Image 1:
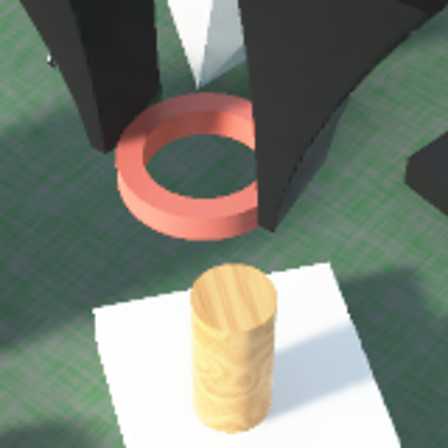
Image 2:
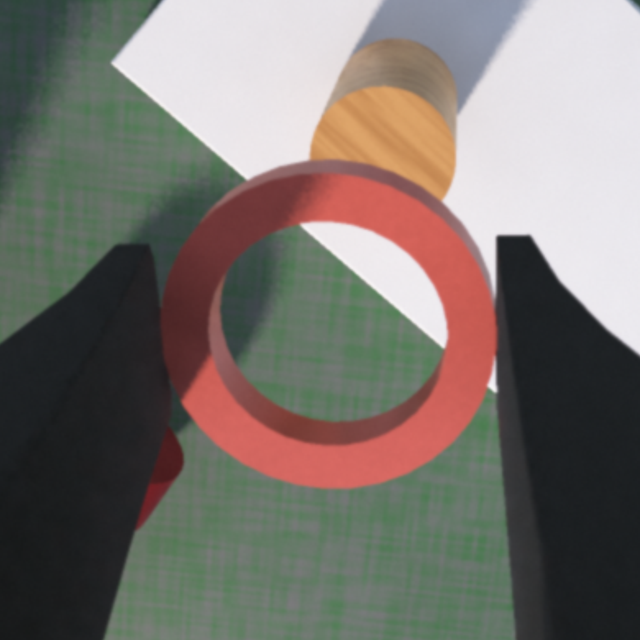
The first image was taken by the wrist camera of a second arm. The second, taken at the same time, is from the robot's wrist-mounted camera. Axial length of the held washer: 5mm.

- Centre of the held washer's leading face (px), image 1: (205, 177)
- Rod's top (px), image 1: (233, 297)
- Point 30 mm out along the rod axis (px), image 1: (236, 180)
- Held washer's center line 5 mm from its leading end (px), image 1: (205, 154)
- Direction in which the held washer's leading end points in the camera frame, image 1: [0.02, 0.52, 0.85]
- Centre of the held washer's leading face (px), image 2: (334, 316)
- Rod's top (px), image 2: (382, 159)
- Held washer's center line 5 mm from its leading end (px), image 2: (327, 336)
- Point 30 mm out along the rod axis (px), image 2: (364, 240)
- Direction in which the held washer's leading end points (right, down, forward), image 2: [0.04, -0.33, 0.94]
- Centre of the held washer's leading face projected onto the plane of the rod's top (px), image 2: (361, 208)
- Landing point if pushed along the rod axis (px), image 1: (205, 311)

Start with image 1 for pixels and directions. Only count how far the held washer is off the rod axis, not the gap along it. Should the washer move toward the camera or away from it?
away

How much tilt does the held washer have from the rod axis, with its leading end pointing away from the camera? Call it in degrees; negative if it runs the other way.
-1

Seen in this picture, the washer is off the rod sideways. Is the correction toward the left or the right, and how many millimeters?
Toward the right, 5.3 mm

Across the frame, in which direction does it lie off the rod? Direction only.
left
